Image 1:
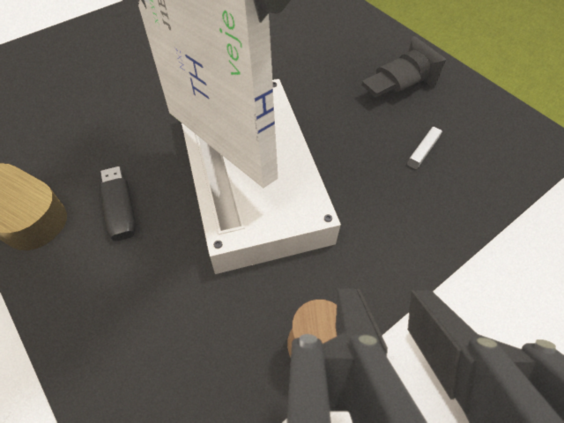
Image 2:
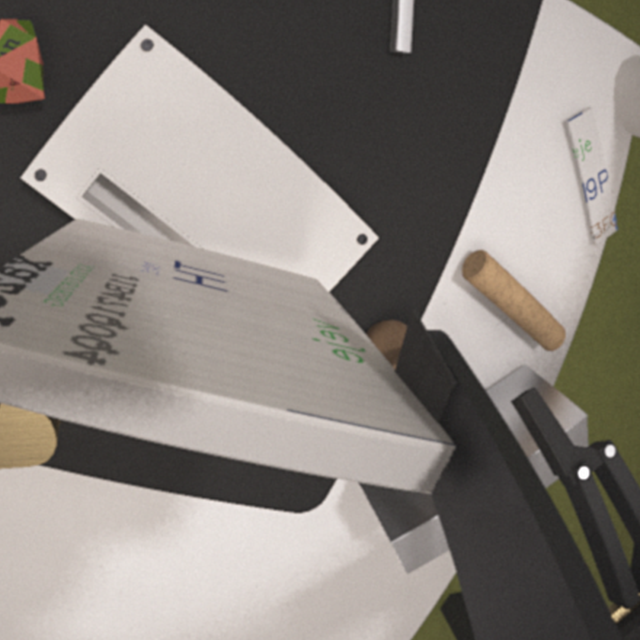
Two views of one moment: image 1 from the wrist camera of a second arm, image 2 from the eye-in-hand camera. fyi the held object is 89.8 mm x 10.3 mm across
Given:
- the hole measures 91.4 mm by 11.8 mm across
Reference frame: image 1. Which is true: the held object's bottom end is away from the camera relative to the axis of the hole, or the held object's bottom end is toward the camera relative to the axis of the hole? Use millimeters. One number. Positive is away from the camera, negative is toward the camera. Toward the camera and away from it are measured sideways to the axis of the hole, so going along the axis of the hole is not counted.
0.3
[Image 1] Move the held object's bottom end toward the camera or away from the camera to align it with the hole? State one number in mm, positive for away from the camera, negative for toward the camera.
-0.3
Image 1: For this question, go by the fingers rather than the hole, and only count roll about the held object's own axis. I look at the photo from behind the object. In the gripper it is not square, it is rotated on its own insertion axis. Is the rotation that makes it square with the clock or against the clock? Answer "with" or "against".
against
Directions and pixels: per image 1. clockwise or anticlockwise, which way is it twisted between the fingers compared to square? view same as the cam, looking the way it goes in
clockwise
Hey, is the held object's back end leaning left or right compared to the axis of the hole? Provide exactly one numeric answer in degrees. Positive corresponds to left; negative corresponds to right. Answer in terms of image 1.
1
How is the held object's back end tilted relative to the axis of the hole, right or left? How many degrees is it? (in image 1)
1° left
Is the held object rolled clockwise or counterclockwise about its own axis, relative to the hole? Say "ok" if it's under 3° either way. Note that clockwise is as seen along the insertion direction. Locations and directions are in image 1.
counterclockwise
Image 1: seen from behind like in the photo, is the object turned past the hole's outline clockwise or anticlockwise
anticlockwise
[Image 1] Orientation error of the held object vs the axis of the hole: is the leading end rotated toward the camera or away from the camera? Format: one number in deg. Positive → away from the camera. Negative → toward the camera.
-8
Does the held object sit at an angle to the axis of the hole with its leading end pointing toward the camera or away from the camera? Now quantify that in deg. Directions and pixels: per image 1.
8° toward
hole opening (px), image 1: (215, 166)
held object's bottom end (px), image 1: (219, 144)
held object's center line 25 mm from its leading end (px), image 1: (212, 107)
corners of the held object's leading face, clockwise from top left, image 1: (171, 114), (183, 108), (276, 180), (264, 188)
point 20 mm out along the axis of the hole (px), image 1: (211, 143)
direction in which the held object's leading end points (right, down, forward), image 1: [0.03, 0.65, 0.76]
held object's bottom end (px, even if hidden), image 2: (195, 260)
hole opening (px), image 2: (182, 256)
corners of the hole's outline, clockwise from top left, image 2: (100, 172), (274, 312), (255, 332), (81, 196)
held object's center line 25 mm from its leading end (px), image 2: (195, 277)
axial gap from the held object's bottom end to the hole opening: 18.1 mm
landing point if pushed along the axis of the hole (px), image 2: (190, 247)
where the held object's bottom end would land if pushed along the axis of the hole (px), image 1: (222, 164)
